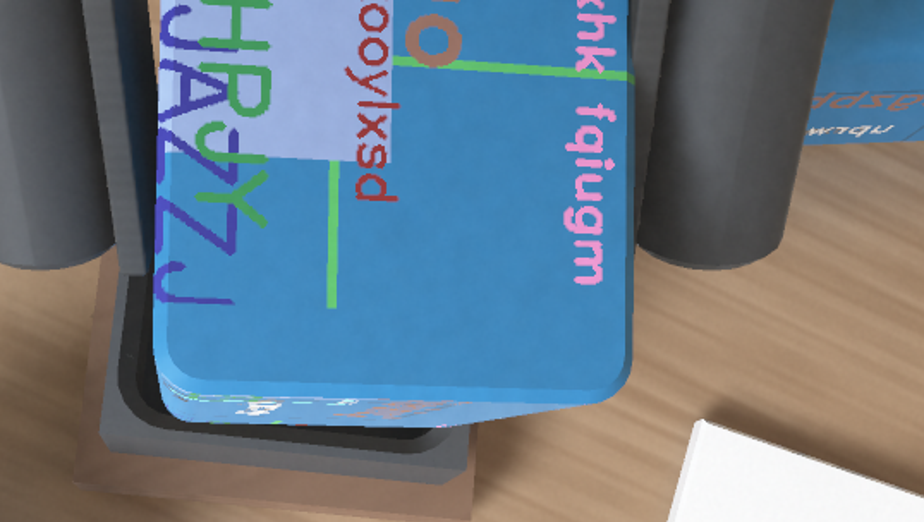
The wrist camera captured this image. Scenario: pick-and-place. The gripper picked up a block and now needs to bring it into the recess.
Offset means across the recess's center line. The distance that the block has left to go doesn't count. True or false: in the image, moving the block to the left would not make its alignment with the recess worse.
True

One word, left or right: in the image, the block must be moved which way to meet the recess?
left

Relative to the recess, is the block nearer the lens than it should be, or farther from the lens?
Nearer

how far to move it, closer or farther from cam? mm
farther, 1.6 mm

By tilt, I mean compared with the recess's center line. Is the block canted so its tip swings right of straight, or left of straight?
Left

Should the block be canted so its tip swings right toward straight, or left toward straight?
Right

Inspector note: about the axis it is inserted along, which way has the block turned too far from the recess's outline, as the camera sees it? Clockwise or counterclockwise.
counterclockwise

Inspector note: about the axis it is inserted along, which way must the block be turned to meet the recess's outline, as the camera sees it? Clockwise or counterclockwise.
clockwise

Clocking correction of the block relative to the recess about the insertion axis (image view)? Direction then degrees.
CW 5 deg

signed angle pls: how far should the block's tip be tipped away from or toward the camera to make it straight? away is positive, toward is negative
-6°

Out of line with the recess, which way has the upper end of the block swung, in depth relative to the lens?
Toward the lens

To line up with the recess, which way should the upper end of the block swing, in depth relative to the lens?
Away from the lens
